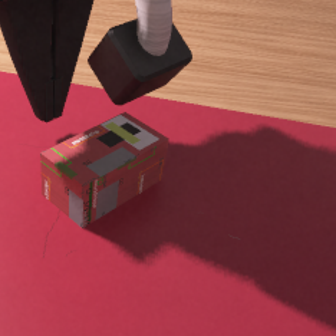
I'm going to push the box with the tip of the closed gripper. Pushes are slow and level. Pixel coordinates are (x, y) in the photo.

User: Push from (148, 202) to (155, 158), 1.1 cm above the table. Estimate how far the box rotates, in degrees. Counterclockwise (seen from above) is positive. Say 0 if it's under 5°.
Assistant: 20
